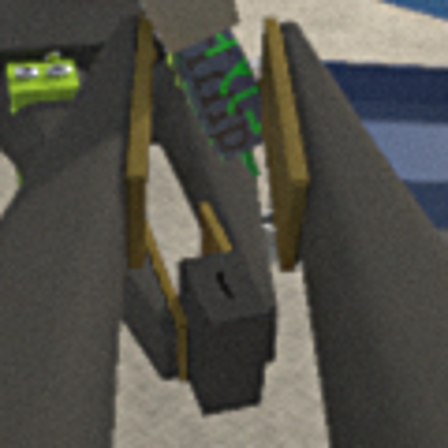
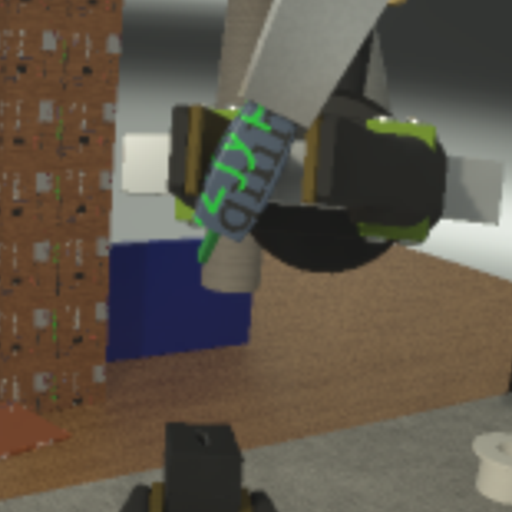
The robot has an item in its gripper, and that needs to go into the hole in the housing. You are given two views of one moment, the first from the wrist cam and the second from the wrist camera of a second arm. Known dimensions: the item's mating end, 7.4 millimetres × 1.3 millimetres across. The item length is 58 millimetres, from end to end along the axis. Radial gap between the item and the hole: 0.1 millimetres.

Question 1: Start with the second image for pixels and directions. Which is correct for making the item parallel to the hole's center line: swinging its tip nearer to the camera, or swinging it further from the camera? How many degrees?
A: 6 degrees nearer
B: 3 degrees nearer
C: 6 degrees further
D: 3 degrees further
A
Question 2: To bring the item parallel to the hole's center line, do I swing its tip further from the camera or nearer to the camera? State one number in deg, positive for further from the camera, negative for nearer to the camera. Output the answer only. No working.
-6
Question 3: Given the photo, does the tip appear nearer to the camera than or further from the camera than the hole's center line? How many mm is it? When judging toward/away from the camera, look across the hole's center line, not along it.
Further, 3.5 mm
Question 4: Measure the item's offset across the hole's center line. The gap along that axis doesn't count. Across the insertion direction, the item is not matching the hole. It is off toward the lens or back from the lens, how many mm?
Back from the lens, 3.5 mm.
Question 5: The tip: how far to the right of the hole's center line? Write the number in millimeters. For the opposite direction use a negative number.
-1.8
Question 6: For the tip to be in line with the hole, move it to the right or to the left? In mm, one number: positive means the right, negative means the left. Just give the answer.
+1.8
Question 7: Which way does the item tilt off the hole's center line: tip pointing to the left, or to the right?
Left
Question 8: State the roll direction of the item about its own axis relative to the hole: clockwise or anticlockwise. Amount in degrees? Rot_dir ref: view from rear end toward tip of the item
Unclear from this view: probably between 23 degrees clockwise and 6 degrees anticlockwise. I'd look again from closer, or from another side.
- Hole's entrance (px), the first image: [224, 285]
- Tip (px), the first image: [250, 166]
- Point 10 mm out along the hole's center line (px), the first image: [227, 240]
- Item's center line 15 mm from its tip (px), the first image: [218, 84]
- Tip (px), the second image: [202, 259]
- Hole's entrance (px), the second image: [202, 438]
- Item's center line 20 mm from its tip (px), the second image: [257, 141]
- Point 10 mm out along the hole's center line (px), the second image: [206, 375]
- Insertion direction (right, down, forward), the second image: [-0.07, 0.97, 0.25]
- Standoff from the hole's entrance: 27.5 mm
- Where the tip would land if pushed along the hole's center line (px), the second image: [191, 431]
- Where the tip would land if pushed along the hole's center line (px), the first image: [239, 297]
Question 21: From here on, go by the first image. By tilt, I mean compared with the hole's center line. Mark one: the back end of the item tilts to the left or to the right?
left
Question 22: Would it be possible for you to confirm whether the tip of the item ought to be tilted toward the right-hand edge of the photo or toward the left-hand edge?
It ought to be tilted toward the left-hand edge.
